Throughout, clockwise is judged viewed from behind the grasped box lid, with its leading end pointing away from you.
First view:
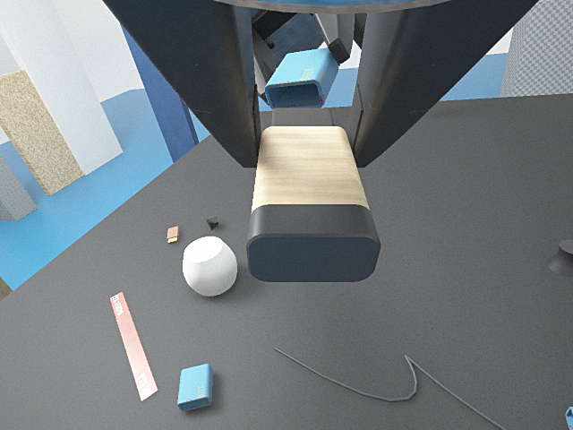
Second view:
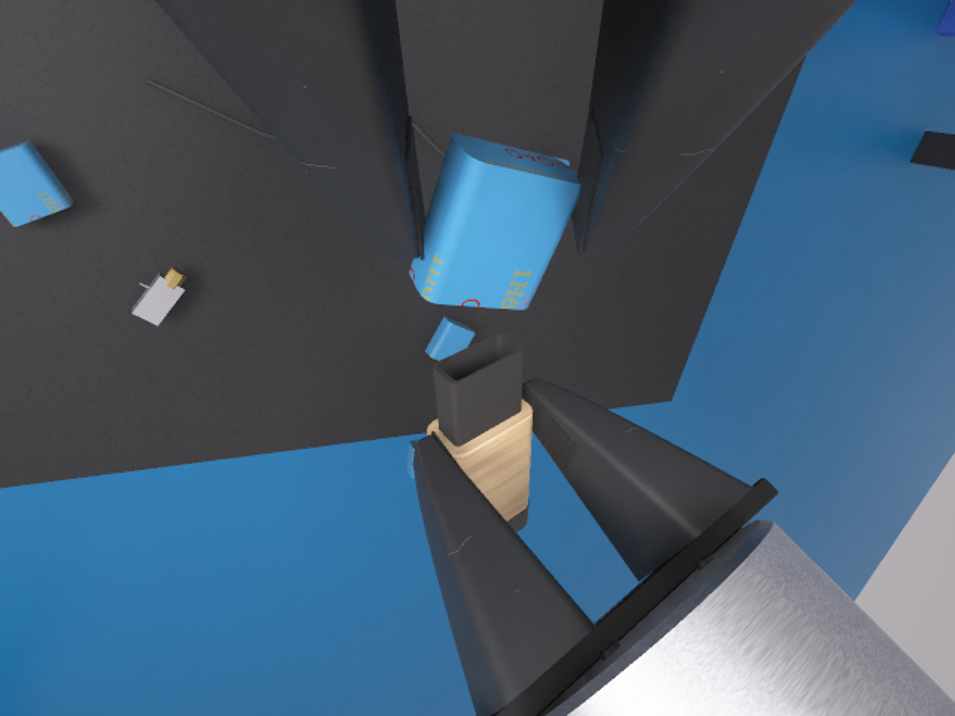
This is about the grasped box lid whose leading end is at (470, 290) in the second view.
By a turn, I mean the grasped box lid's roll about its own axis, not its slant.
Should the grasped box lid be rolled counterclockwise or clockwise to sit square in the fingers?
clockwise
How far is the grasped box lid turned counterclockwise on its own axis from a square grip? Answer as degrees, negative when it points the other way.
21.3
